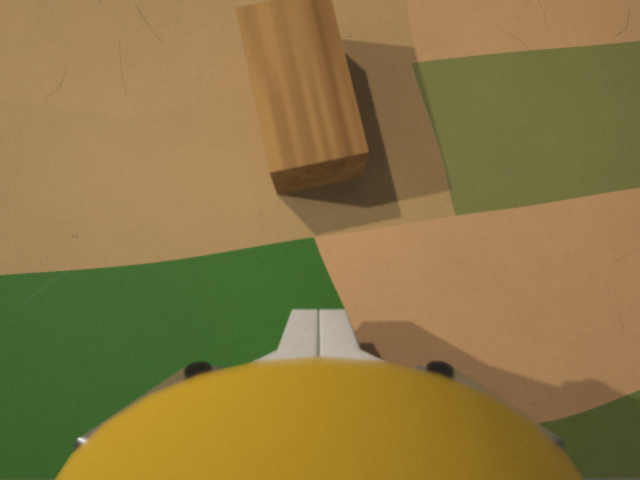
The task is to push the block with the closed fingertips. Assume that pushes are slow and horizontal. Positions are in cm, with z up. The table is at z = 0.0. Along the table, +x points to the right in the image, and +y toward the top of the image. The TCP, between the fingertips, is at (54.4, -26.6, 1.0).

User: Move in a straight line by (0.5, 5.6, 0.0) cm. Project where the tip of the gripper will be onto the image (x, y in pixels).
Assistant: (338, 109)

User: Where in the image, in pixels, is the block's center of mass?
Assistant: (301, 97)

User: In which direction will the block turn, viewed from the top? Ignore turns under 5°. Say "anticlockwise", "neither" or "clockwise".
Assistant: anticlockwise

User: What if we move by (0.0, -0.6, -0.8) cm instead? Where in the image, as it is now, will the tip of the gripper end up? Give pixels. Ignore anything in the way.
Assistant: (319, 367)

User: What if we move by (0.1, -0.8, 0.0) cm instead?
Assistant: (325, 377)
